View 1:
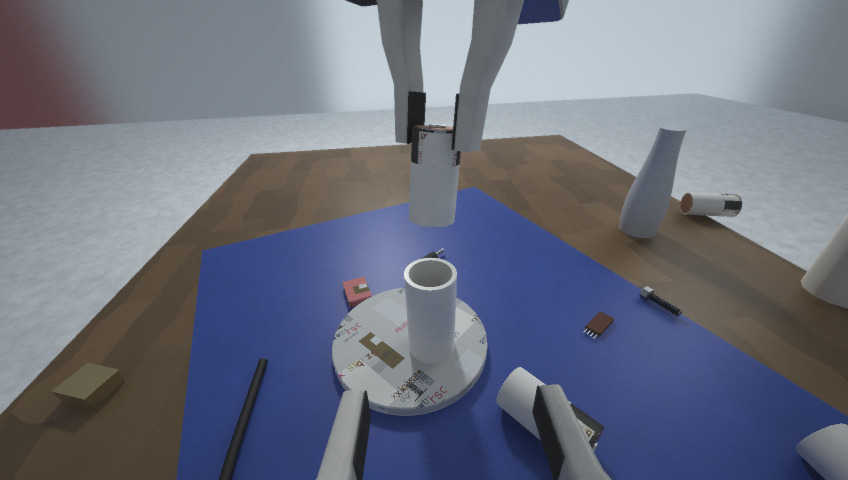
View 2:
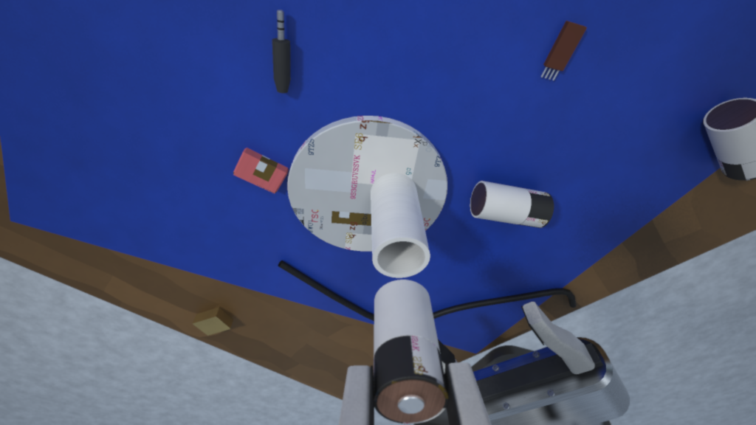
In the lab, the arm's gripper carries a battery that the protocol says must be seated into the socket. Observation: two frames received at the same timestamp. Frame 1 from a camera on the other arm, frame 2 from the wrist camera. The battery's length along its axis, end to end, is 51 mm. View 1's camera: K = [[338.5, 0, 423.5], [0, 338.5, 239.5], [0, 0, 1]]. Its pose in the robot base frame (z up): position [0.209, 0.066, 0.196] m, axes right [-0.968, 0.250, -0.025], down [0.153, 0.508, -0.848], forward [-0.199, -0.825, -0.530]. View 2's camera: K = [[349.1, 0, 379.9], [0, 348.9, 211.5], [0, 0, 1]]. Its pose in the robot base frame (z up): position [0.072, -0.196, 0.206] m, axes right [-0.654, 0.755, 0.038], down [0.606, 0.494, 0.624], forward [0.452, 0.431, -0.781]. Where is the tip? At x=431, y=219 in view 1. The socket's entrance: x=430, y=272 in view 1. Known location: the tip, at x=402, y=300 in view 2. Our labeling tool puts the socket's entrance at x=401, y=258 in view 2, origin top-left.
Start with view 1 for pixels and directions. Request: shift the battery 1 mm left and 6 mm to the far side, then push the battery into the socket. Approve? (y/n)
No. That move goes the wrong way. Swing the battery's rear end 4° left and 10° to the near side, pivoting on its tip. Shift the battery 1 mm left and 6 mm to the near side. Then push it straight in.
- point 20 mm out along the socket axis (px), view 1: x=429, y=245
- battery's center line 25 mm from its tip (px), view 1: x=434, y=175
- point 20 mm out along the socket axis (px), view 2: x=404, y=287
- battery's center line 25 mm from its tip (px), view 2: x=405, y=343
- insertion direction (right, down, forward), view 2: [-0.04, -0.62, 0.78]
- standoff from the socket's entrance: 33 mm
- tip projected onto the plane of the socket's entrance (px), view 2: x=396, y=251
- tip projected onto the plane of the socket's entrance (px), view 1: x=432, y=266
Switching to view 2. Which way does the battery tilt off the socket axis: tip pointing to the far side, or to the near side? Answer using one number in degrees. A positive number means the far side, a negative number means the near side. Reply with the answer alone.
11
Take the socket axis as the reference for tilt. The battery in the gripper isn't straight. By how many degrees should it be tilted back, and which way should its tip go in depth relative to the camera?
11°, tip toward the camera
